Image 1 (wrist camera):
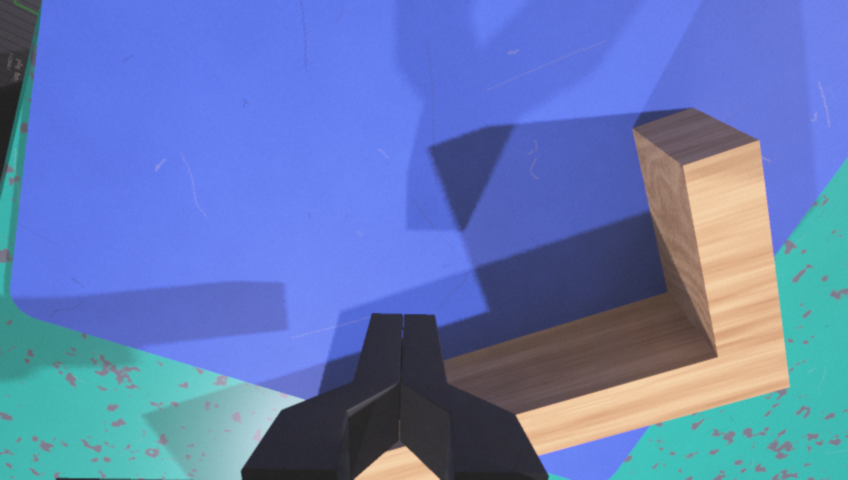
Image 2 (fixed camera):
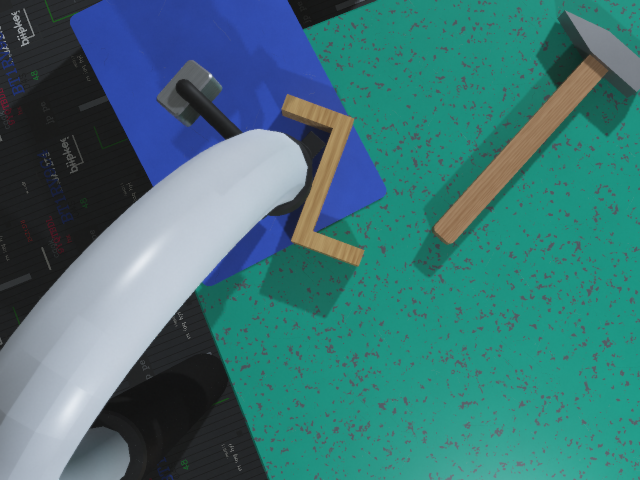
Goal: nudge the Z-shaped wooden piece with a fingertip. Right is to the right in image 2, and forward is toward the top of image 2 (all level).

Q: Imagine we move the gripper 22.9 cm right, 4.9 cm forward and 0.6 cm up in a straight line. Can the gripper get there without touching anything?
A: No
